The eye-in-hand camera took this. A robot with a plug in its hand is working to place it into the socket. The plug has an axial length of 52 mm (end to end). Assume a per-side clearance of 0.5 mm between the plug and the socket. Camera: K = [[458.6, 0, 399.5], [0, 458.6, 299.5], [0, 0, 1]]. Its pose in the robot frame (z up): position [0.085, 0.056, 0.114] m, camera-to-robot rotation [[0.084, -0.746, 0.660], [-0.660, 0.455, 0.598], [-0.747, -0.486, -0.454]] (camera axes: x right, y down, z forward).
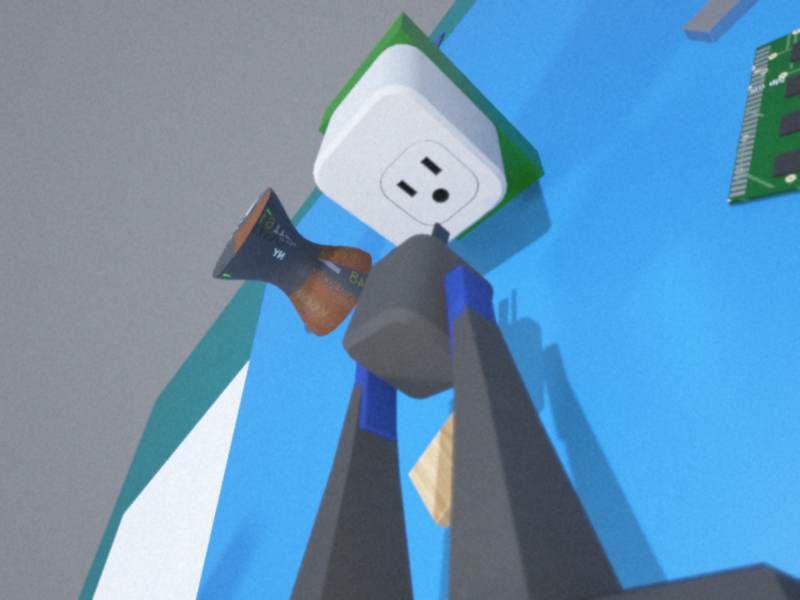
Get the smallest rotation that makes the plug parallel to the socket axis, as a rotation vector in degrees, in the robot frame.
[0, -7, 7]

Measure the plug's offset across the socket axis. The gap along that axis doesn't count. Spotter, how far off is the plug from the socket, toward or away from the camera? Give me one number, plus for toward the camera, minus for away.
-11.9 mm

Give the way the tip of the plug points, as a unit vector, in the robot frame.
[0.99, -0.08, -0.12]

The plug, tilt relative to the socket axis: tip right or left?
Right

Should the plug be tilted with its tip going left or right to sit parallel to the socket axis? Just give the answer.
Left

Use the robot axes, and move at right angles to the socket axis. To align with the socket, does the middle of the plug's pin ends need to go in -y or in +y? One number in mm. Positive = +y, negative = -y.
-5.6
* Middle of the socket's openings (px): (429, 186)
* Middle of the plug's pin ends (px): (440, 245)
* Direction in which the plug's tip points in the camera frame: [0.23, -0.72, 0.66]
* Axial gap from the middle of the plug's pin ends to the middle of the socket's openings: 19.5 mm
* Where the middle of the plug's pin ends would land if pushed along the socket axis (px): (440, 213)
